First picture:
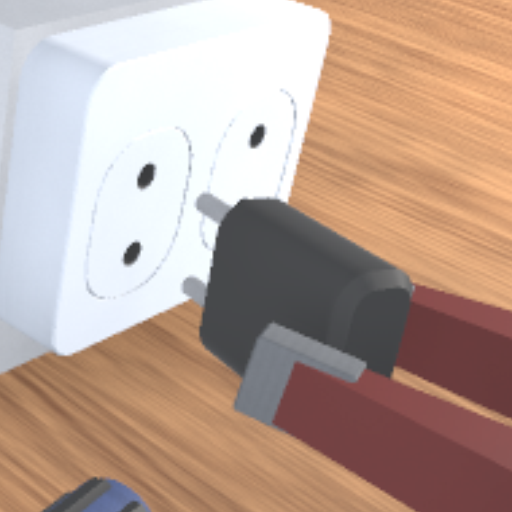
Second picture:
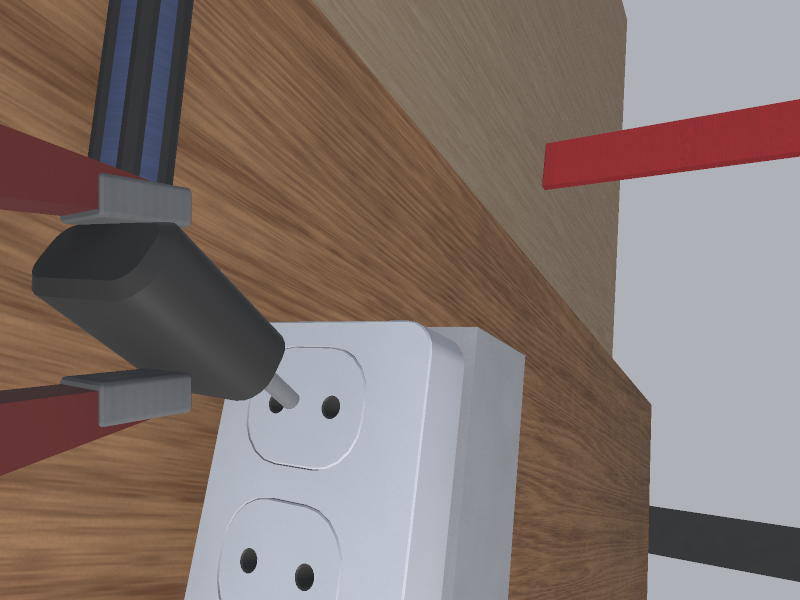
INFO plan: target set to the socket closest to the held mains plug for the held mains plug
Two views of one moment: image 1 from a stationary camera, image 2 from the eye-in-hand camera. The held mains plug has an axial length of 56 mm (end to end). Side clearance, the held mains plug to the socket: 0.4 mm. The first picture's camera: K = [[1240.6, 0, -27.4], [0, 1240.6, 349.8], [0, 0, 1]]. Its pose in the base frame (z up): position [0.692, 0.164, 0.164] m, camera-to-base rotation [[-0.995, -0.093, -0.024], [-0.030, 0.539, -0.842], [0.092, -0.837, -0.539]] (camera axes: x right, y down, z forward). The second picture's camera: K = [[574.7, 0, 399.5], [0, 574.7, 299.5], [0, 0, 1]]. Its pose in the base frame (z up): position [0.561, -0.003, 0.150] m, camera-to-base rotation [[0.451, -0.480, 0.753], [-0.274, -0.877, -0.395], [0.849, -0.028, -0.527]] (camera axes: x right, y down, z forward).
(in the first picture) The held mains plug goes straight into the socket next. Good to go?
No. Tilt the held mains plug's back end 5° toward the top of the picture and 20° to the far side, pivoting on its leading end. Roll it 2° counterclockwise, as seen from its back end. Then push it straight in.
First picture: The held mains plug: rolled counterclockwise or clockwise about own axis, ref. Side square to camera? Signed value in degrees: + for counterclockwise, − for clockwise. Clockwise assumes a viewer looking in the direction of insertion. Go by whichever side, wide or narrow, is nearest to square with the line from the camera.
33
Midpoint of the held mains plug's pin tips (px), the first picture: (195, 243)
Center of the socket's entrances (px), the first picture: (139, 215)
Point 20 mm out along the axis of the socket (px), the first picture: (211, 252)
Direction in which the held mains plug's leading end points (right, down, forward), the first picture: [-0.41, -0.45, 0.80]
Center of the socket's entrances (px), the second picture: (303, 404)
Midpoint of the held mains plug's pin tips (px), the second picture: (262, 396)
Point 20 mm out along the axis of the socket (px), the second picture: (248, 393)
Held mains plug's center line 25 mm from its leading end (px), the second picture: (199, 342)
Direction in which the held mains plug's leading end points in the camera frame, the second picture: [0.36, 0.59, 0.72]
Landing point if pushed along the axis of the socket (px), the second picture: (303, 405)
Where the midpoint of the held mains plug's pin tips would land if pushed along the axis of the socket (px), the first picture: (139, 215)
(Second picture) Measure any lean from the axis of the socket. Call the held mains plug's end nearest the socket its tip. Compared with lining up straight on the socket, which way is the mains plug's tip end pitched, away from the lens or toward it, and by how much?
Away from the lens, 4°
